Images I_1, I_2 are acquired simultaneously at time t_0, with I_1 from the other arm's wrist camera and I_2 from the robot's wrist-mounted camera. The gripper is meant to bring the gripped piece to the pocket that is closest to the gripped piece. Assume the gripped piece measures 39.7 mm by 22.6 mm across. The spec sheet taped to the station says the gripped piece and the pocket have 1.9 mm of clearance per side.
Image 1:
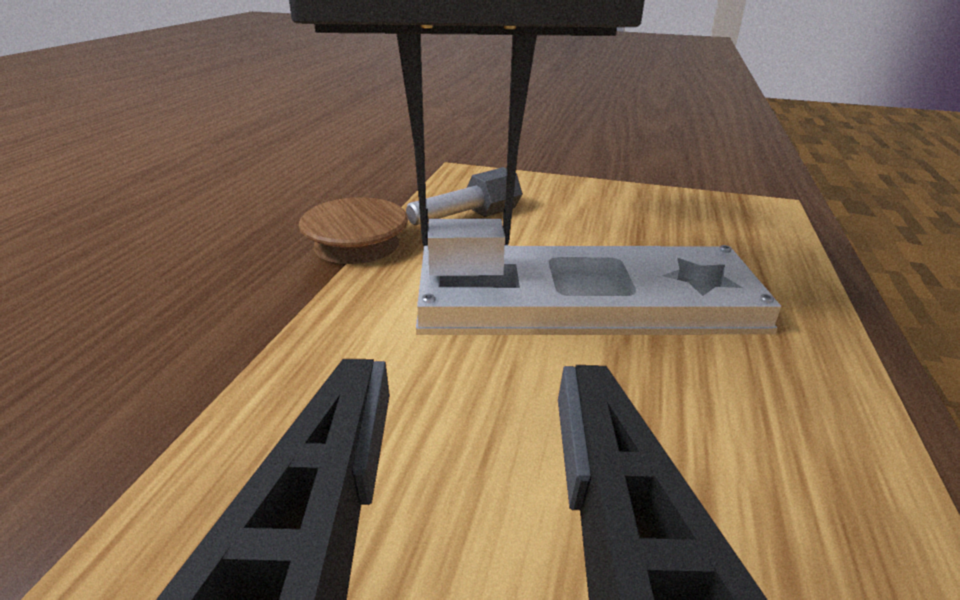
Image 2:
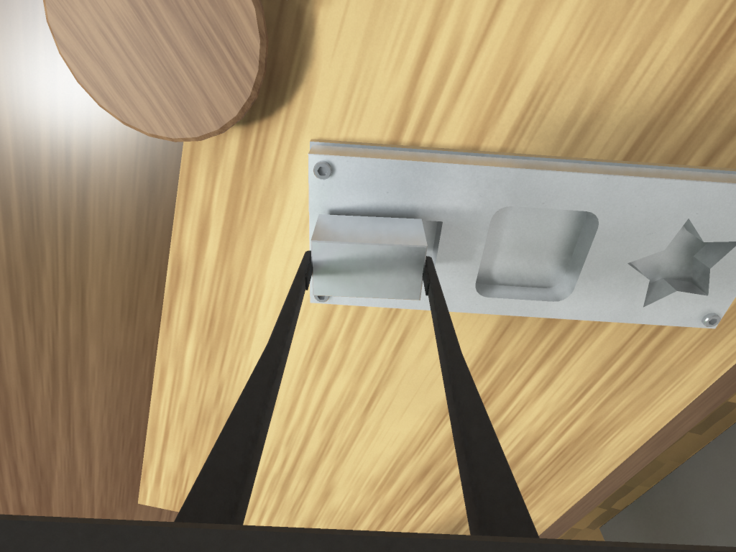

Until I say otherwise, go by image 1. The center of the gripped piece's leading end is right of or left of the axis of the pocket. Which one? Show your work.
Leading end at (465, 265), pocket at (478, 275)
Gap along the axis ≈ 3.9 mm
Pushed straight in, it lands at (465, 271)
Its miss has a component of 12.9 px left
Scale that way ≈ 1.81 px/mm
Offset = 12.9 / 1.81 = 7.1 mm
Final answer: Left
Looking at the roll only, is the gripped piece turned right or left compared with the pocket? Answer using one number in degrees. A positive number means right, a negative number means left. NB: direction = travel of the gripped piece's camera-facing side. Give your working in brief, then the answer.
Across its leading end, its midline runs from (430, 266) to (500, 265)
Matched to the pocket, that would run from (430, 265) to (500, 265)
So it's rolled about 1° right
Final answer: 1
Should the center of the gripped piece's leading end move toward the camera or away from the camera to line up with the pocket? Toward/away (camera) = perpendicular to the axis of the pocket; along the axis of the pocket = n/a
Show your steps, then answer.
Image 1: leading end at (465, 265), pocket at (478, 275)
Image 2: leading end at (369, 242), pocket at (385, 247)
Let g be the gap along the axis, d the offset away from image 1's camera, and s the offset to the right in image 1
s ≈ -7.1 mm
In image 1 it looks 5.1 mm out along the axis: 0.87 g + 0.5 d + 0.01 s = 5.1
In image 2 it looks -2.2 mm out along the axis: 0.46 g - 0.88 d + 0.12 s = -2.2
Solving: g = 3.9 mm, d = 3.6 mm
Final answer: Toward
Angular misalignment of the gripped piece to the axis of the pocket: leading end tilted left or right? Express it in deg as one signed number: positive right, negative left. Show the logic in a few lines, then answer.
Leading end at (465, 265)
20 mm back along its center line: (465, 232)
If it were straight, that would be at (465, 232)
The difference has a component of 0.0 px left
At about 1.88 px/mm, that's 0.0 / 1.88 = 0.0 mm
Its tail end leans asin(0.0 / 20) = 0° that way
Final answer: 0
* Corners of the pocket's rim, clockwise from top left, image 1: (439, 263), (516, 263), (520, 287), (438, 287)
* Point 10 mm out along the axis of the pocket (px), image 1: (478, 259)
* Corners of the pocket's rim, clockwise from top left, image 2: (333, 214), (442, 221), (433, 277), (332, 271)
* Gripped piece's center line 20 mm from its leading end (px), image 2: (367, 267)
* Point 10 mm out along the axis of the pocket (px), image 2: (386, 259)
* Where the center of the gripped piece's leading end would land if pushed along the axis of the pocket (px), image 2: (369, 238)
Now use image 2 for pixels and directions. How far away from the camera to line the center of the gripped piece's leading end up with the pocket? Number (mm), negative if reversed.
4.3
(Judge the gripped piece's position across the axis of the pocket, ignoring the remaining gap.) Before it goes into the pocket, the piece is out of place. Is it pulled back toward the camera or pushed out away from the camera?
Pulled back
